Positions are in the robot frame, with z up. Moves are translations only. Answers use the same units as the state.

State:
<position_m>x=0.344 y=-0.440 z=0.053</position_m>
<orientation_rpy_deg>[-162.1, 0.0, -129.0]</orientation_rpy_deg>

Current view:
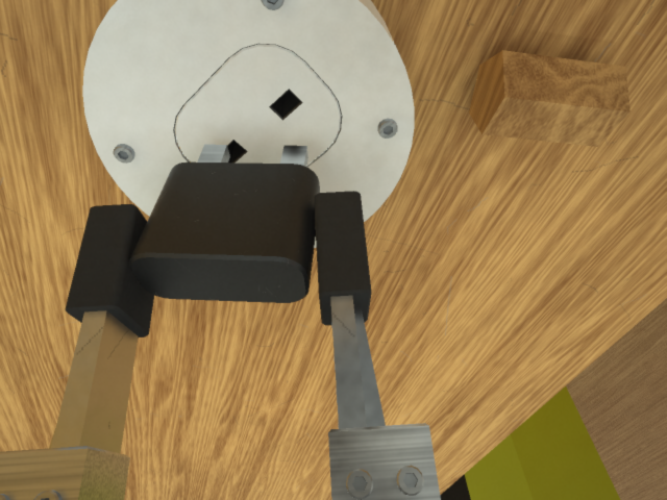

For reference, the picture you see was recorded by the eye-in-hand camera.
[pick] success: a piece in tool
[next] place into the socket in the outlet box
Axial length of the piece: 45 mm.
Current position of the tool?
x=0.344 y=-0.440 z=0.053
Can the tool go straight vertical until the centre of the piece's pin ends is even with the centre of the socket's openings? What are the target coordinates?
x=0.344 y=-0.440 z=0.047
